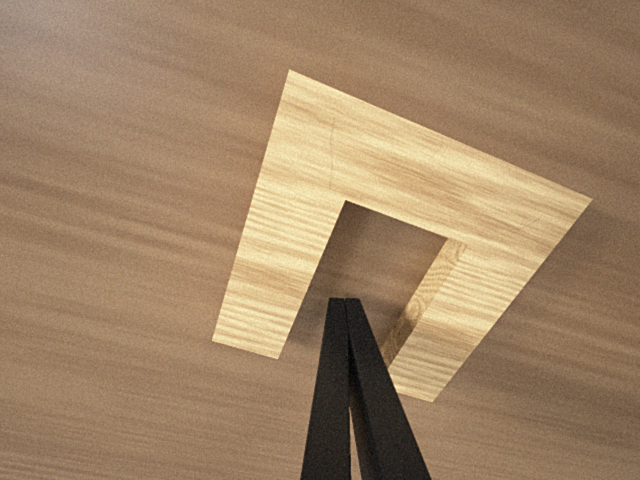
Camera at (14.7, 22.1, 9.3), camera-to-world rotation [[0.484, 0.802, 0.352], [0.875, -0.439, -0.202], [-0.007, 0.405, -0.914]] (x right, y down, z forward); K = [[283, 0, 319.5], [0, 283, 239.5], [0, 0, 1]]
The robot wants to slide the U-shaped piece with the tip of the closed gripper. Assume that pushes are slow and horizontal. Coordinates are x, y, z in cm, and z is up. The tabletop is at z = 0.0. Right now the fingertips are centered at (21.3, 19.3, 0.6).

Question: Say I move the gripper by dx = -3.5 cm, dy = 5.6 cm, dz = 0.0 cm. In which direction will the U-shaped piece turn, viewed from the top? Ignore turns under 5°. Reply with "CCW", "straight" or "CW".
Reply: straight

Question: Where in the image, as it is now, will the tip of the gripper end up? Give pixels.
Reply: (457, 167)
